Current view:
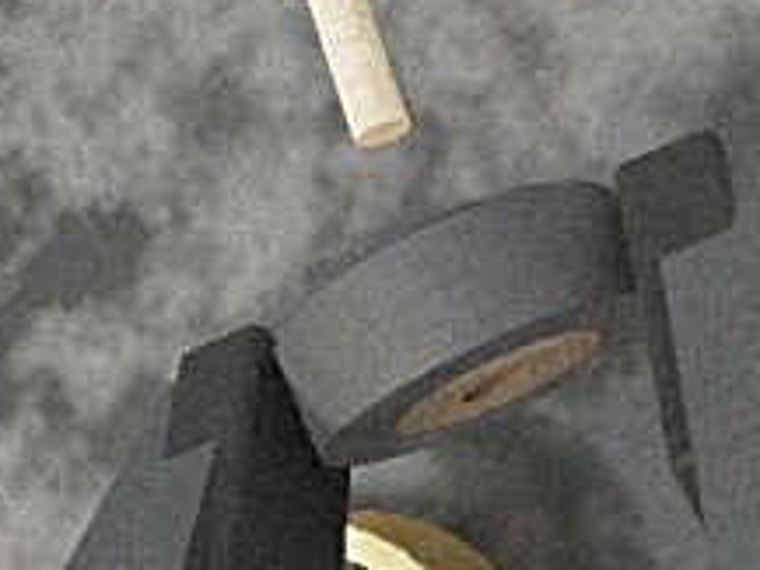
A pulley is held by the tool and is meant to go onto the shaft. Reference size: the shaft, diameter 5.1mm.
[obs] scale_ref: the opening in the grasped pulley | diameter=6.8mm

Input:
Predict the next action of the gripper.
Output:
Swing the pulley's back end 5.9 degrees left and 2.4 degrees to the far side, pivoting on its leading end. Shift the pulley 1.3 mm left and 1.8 mm to the far side. Then guide it straight on.
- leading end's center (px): [447, 273]
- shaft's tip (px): [382, 133]
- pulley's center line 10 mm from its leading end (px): [496, 379]
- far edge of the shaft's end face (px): [386, 142]
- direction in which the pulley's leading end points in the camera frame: [-0.41, -0.89, 0.20]
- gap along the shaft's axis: 14.5 mm
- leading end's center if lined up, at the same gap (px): [433, 283]
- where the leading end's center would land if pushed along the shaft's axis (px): [394, 121]
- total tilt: 6.4 degrees
